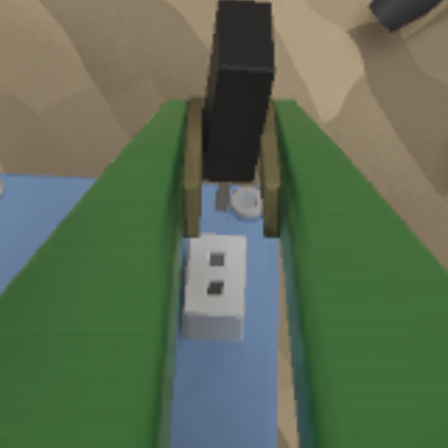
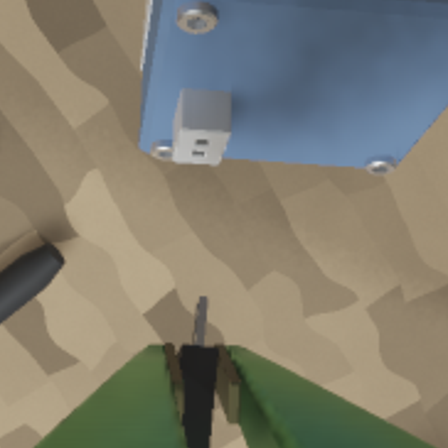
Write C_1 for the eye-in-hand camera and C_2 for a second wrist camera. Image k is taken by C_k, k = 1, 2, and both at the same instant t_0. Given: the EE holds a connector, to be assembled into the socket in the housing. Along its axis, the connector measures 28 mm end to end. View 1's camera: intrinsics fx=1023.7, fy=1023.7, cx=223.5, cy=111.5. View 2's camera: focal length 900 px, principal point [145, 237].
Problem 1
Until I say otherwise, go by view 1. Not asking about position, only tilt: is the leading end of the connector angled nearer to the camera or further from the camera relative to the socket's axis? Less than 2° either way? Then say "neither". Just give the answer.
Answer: Nearer

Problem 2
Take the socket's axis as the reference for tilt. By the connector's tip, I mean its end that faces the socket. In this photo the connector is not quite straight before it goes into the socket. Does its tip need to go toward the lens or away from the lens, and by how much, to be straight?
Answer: Away from the lens, 4°

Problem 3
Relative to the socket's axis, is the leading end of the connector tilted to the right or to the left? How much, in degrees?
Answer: Left, 3°

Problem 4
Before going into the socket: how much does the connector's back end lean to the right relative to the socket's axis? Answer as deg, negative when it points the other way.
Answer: +3

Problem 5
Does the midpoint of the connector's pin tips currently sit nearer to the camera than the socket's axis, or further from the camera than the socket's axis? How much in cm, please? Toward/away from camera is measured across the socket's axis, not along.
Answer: Nearer, 0.54 cm

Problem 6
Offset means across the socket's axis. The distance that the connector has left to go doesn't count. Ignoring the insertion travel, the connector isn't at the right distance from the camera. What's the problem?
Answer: It's too close to the camera.
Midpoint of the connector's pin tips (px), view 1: [220, 191]
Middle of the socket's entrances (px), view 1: [216, 272]
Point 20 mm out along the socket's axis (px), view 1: [220, 202]
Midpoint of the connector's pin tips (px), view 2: [202, 300]
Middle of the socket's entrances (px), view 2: [200, 149]
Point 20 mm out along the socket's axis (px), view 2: [198, 249]
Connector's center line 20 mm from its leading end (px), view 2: [190, 418]
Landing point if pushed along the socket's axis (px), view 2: [206, 136]
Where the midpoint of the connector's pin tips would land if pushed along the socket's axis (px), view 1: [213, 303]
